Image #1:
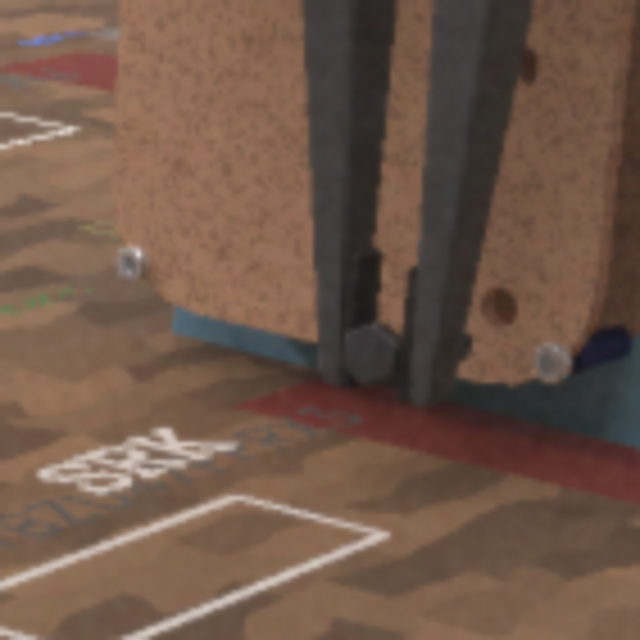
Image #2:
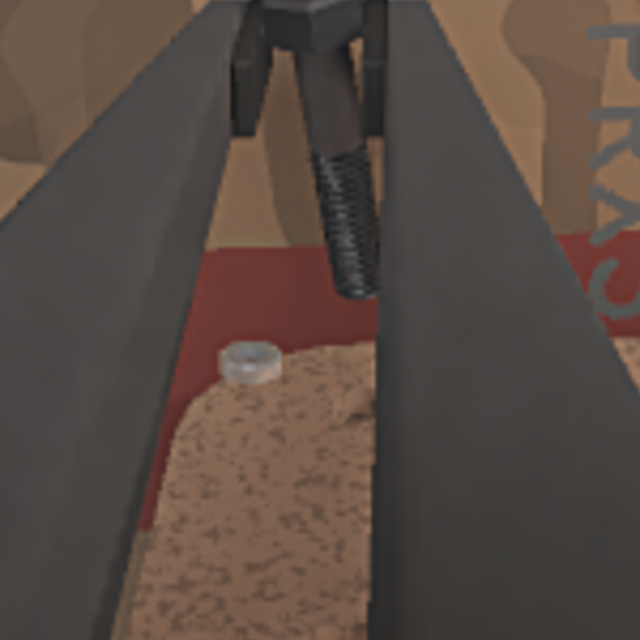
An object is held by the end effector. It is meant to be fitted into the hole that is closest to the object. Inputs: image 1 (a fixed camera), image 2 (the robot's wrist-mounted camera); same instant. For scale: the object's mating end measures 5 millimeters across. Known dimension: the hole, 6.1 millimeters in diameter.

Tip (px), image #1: (457, 345)
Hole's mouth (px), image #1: (499, 307)
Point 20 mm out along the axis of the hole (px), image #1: (421, 330)
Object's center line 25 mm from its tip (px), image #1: (381, 353)
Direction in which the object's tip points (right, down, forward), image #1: [0.47, -0.10, 0.88]
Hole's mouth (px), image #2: (358, 402)
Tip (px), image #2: (361, 285)
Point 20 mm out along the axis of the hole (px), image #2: (356, 194)
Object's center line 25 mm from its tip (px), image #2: (318, 32)
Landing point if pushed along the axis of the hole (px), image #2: (362, 381)
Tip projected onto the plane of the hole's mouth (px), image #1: (494, 333)
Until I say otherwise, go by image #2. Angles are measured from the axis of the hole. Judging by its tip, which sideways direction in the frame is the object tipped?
Right
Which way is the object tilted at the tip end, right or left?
Right
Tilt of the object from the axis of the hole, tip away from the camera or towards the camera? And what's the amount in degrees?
Away, 8°
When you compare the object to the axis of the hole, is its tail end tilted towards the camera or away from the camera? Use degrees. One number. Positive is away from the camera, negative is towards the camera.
-8
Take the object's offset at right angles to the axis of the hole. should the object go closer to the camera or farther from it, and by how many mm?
closer to the camera, 4 mm
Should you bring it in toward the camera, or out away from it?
In toward the camera
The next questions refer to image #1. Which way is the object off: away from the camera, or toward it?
away
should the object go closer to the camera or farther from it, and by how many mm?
closer to the camera, 2 mm
